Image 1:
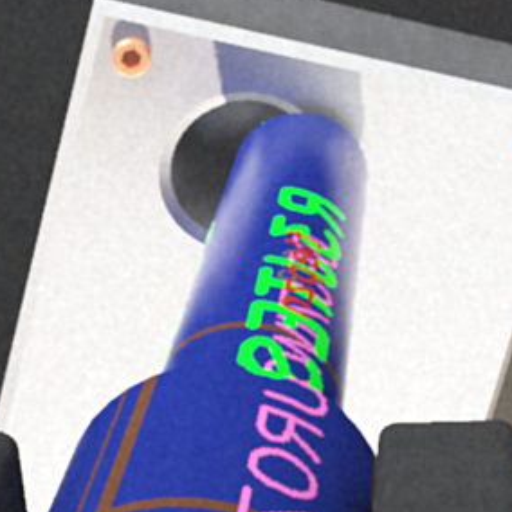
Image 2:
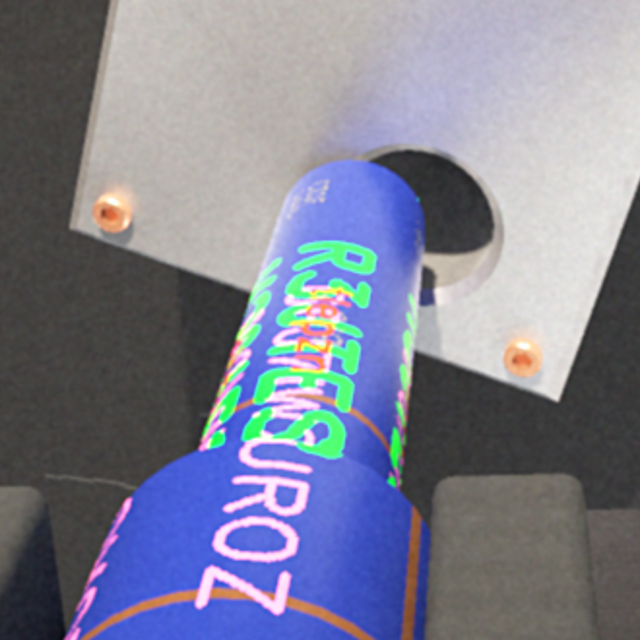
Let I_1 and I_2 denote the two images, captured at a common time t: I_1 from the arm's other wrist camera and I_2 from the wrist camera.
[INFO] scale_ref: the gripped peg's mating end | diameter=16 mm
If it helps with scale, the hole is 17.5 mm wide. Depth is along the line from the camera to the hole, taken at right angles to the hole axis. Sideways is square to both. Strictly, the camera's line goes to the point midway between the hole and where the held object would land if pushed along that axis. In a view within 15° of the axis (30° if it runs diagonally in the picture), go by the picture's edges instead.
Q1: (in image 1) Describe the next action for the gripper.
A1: Swing the gripped peg's back end 10.7 degrees right and 2.4 degrees toward the camera, pivoting on its tip. Shift the gripped peg 7 mm left and 1 mm toward the camera. Then guide it straight in.
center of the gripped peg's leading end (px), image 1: (301, 175)
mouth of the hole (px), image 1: (244, 173)
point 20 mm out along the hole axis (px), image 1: (252, 241)
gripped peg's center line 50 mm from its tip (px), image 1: (241, 437)
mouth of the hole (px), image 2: (414, 226)
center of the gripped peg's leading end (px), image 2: (352, 227)
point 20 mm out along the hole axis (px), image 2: (367, 326)
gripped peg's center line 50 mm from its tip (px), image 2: (289, 516)
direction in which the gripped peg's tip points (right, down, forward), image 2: [0.01, -0.28, 0.96]
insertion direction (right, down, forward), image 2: [0.19, -0.33, 0.92]
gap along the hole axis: 2 mm
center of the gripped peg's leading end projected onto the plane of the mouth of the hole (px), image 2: (356, 220)
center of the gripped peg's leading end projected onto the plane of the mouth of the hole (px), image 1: (300, 170)
